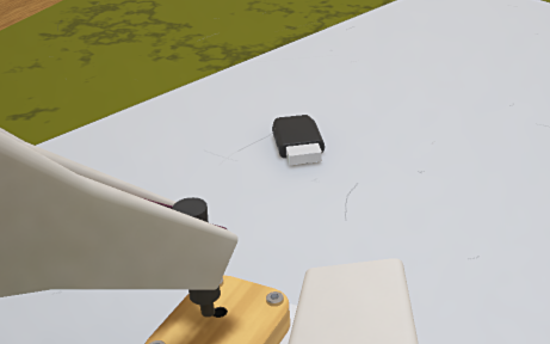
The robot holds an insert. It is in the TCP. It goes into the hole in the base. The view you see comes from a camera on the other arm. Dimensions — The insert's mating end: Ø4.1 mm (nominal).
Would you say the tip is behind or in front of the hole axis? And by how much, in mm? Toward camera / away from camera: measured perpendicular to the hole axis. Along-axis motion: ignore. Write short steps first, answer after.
Tip at [208, 312], hole at [219, 312]
Gap along the axis ≈ 1.8 mm
Pushed straight in, it lands at [209, 317]
Its miss has a component of 3.3 px toward the viewer
Scale that way ≈ 2.19 px/mm
Offset = 3.3 / 2.19 = 1.5 mm
Final answer: in front, 1.5 mm
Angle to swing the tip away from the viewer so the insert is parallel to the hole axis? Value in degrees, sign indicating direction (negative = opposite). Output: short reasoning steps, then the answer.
Tip at [208, 312]
30 mm back along its center line: [194, 233]
If it were straight, that would be at [194, 233]
The difference has a component of 0.0 px toward the viewer
At about 2.12 px/mm, that's 0.0 / 2.12 = 0.0 mm
Its tail end leans asin(0.0 / 30) = 0° that way
Final answer: 0
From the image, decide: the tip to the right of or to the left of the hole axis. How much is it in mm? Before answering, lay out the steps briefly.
Tip at [208, 312], hole at [219, 312]
Gap along the axis ≈ 1.8 mm
Pushed straight in, it lands at [209, 317]
Its miss has a component of 11.2 px to the left
Scale that way ≈ 3.34 px/mm
Offset = 11.2 / 3.34 = 3.4 mm
Final answer: left, 3.4 mm
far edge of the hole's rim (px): [218, 307]
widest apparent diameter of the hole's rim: 15 px
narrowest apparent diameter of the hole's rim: 10 px
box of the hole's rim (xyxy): [212, 307, 226, 317]
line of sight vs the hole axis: 48 degrees
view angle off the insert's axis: 48 degrees
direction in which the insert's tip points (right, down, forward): [-0.01, 0.76, 0.65]
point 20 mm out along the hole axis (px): [211, 261]
